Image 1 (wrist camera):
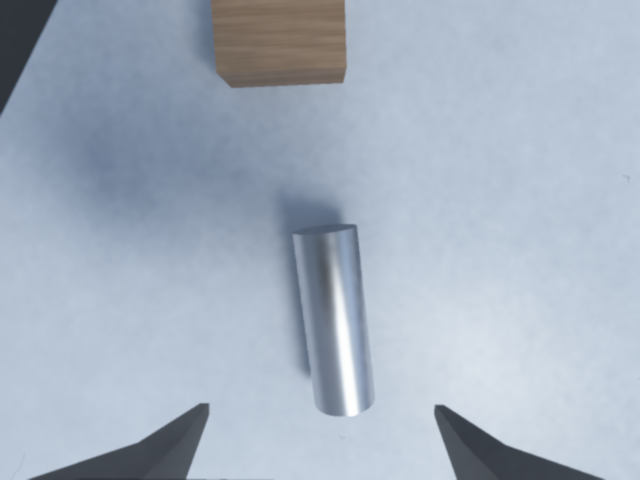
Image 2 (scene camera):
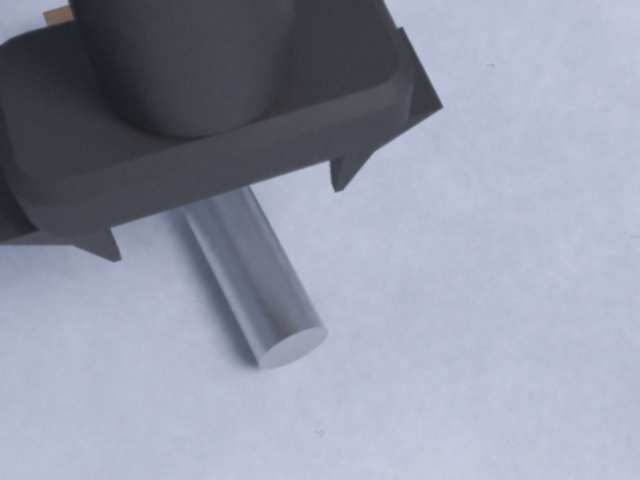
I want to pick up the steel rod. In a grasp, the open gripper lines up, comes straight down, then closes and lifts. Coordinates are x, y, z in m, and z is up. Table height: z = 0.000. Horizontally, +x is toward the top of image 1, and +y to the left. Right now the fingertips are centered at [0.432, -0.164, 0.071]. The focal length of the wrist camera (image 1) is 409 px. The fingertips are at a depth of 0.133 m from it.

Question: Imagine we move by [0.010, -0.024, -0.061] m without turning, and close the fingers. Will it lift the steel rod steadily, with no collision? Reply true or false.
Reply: true

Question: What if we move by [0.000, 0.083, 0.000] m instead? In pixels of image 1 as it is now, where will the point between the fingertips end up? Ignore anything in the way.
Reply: [65, 407]

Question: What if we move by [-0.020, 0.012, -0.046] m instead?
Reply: [294, 393]

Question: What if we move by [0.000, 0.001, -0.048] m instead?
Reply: [319, 347]

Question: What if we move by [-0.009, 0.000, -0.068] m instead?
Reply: [321, 347]
